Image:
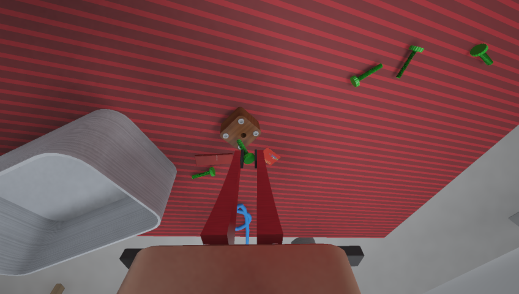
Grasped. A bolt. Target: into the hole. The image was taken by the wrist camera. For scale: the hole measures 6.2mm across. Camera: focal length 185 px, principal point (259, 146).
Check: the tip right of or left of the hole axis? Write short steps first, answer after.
Tip at (238, 140), hole at (243, 135)
Gap along the axis ≈ 5.6 mm
Pushed straight in, it lands at (238, 138)
Its miss has a component of 5.1 px left
Scale that way ≈ 0.93 px/mm
Offset = 5.1 / 0.93 = 5.5 mm
Final answer: left

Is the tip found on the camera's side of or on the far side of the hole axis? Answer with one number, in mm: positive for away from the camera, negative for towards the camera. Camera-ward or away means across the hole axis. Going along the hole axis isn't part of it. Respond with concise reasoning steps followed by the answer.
Tip at (238, 140), hole at (243, 135)
Gap along the axis ≈ 5.6 mm
Pushed straight in, it lands at (238, 138)
Its miss has a component of 2.2 px away from the camera
Scale that way ≈ 0.77 px/mm
Offset = 2.2 / 0.77 = 2.9 mm
Final answer: 2.9

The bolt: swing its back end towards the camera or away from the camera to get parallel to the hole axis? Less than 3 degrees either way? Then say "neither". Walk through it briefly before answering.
Tip at (238, 140)
20 mm back along its center line: (245, 153)
If it were straight, that would be at (239, 152)
The difference has a component of 1.8 px away from the camera
At about 0.8 px/mm, that's 1.8 / 0.8 = 2.2 mm
Its back end leans asin(2.2 / 20) = 6° that way, so its tip points towards the camera
Final answer: towards

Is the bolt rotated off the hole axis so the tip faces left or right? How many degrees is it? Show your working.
Tip at (238, 140)
20 mm back along its center line: (245, 153)
If it were straight, that would be at (239, 152)
The difference has a component of 6.4 px right
At about 1.02 px/mm, that's 6.4 / 1.02 = 6.3 mm
Its back end leans asin(6.3 / 20) = 18° that way, so its tip points left
Final answer: left, 18 degrees

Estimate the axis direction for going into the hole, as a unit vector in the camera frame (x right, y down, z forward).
[-0.12, -0.59, 0.79]

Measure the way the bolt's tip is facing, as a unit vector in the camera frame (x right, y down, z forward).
[-0.43, -0.62, 0.65]

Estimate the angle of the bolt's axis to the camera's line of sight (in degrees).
44 degrees

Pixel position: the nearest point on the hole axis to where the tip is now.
(243, 138)
